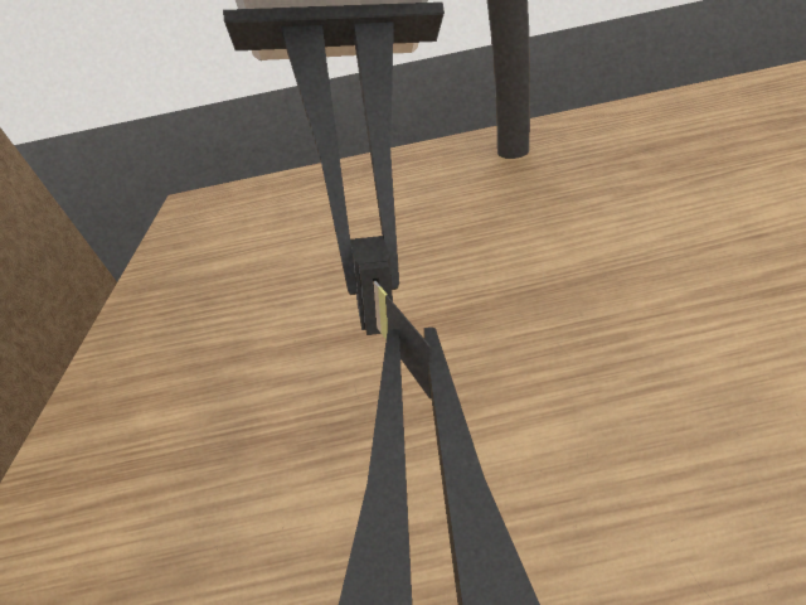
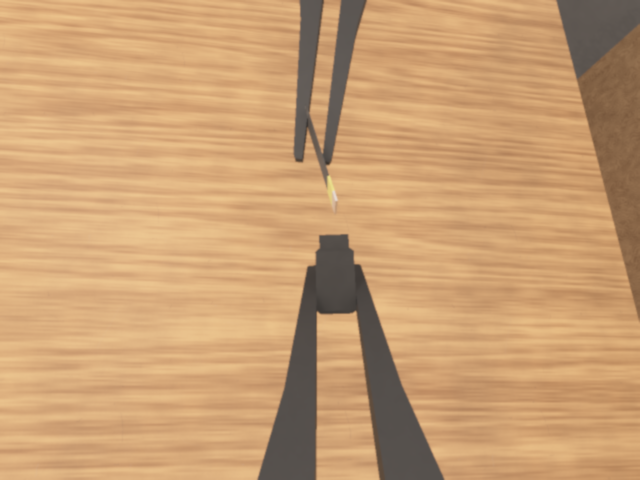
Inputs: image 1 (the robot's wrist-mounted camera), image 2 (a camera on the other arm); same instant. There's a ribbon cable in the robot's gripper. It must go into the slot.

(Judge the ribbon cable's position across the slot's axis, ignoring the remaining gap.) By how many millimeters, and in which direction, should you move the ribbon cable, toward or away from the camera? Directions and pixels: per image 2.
6.0 mm away from the camera
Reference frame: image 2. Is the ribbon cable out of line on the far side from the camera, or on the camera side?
On the camera side, 6.0 mm.
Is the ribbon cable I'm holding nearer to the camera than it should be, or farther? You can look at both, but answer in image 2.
It's nearer than it should be.
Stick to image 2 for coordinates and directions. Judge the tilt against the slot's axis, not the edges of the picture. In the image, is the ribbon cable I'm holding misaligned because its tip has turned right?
Yes
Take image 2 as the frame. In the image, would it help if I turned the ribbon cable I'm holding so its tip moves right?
No
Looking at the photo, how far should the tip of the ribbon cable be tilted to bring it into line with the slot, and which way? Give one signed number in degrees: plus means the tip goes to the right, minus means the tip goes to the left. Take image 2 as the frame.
-15°
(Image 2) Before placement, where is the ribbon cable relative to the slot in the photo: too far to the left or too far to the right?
It's too far to the right.
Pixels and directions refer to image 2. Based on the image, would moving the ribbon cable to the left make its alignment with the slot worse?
No
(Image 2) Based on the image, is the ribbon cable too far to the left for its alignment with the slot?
No
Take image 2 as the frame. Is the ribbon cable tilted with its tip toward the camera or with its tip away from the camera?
It's tilted 2° with its tip toward the camera.
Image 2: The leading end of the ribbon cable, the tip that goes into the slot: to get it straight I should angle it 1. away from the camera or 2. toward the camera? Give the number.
1
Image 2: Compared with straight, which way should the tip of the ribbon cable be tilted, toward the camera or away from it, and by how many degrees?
Away from the camera, 2°
